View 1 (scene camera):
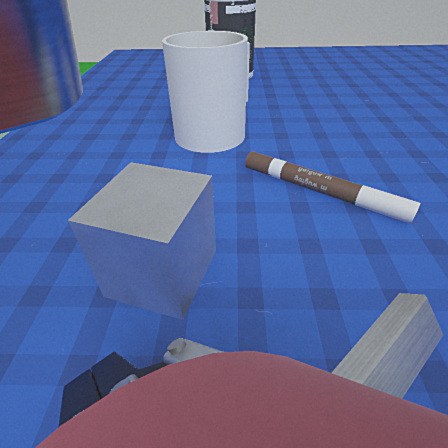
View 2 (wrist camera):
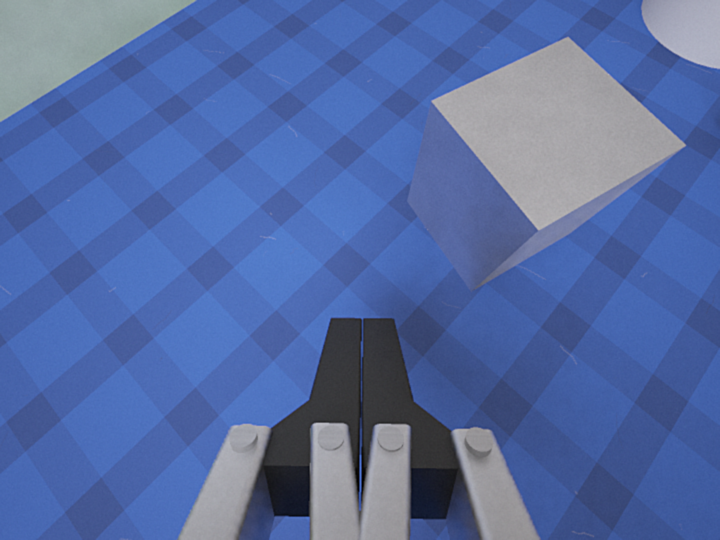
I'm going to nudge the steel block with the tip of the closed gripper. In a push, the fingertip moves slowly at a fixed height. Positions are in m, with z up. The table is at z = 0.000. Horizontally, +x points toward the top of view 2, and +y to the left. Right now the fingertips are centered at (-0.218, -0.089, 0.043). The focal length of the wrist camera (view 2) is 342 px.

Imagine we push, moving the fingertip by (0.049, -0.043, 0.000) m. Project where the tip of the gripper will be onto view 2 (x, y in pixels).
(492, 192)

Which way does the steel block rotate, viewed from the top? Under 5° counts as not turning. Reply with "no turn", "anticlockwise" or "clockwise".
no turn
